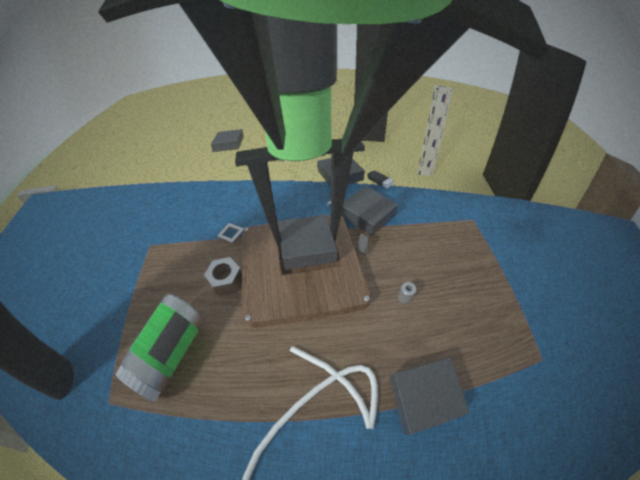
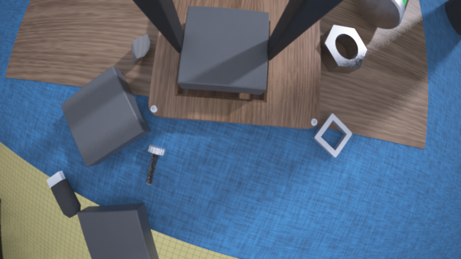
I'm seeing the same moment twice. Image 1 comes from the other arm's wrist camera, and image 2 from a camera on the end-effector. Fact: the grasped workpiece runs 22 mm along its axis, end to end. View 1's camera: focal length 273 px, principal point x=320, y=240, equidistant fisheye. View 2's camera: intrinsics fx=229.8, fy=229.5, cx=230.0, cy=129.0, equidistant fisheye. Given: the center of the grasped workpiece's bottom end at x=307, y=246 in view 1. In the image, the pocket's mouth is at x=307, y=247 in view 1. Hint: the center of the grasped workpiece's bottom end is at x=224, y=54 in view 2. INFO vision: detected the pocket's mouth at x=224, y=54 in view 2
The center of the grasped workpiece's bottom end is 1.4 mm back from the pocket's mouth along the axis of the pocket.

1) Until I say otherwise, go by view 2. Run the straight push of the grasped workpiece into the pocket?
Yes. It's lined up and straight, so slide it straight in.
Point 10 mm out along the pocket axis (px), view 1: x=306, y=242
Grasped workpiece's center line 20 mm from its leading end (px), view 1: x=306, y=235
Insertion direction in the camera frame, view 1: [0.02, 0.67, 0.74]
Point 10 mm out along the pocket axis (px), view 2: x=224, y=50
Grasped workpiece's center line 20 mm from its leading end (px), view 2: x=225, y=44
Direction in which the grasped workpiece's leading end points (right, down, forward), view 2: [-0.05, 0.02, 1.00]
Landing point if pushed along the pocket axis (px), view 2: x=224, y=54
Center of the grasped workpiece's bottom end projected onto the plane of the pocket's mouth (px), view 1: x=307, y=247
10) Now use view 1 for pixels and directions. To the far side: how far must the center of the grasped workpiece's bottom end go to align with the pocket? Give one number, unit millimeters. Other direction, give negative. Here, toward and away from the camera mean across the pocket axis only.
-0.1
